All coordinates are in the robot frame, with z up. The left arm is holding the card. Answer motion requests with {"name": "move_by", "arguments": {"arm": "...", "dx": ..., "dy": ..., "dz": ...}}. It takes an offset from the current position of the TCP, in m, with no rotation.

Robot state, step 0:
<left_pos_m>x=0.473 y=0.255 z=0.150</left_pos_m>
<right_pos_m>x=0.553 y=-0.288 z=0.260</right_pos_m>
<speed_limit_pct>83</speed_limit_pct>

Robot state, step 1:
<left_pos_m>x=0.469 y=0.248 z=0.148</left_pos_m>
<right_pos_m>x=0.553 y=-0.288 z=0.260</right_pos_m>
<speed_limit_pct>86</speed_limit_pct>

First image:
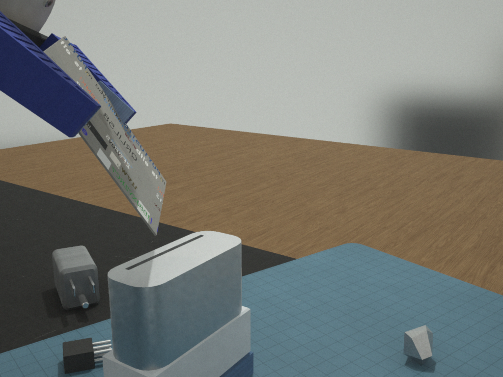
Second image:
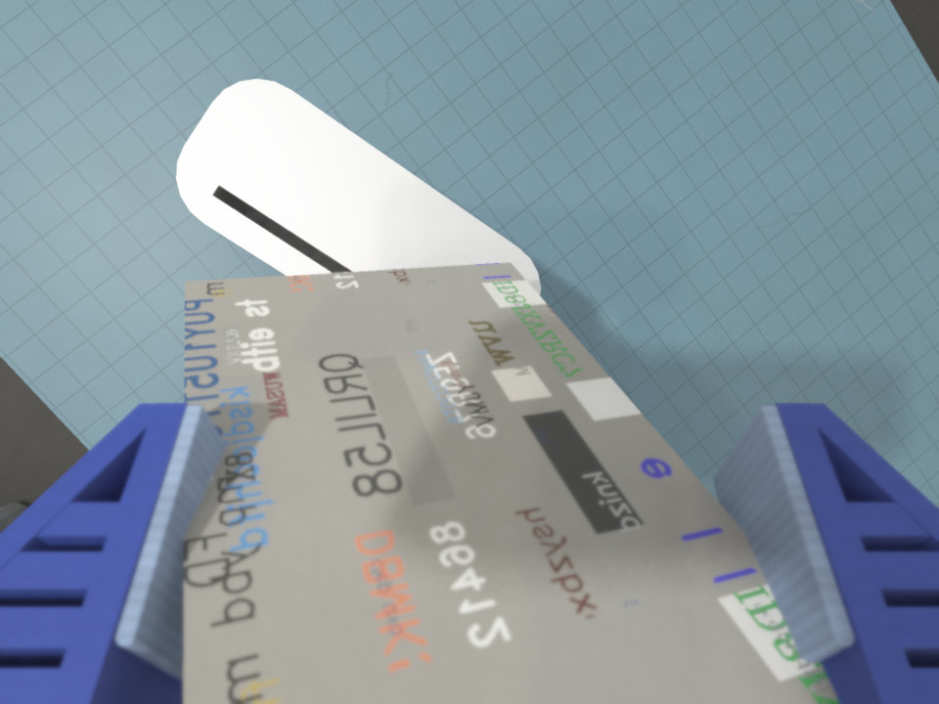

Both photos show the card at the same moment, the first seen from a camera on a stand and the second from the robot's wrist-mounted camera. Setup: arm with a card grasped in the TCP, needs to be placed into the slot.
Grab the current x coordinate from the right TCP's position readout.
0.553
